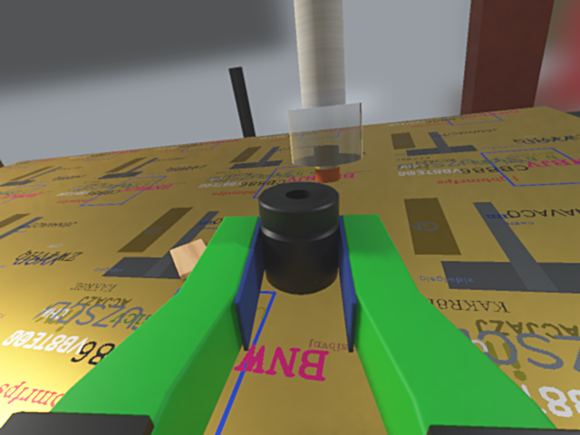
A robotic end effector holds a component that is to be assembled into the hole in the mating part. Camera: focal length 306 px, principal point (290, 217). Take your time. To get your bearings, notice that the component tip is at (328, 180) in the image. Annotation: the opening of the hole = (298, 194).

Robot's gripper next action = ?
Tilt the component's rear end 3.0° right and 5.1° to the near side, pivoting on its tip. Move the component 0.73 cm left and 0.31 cm to the near side. Then guide it straight in.

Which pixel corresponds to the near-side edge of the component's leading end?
(328, 182)

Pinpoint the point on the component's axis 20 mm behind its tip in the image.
(323, 92)

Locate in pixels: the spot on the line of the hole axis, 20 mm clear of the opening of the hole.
(294, 107)

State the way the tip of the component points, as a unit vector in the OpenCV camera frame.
[0.10, 0.93, 0.34]

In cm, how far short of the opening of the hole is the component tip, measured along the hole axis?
0.24 cm

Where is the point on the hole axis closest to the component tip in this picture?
(298, 184)

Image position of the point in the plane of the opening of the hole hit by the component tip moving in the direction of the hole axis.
(327, 189)
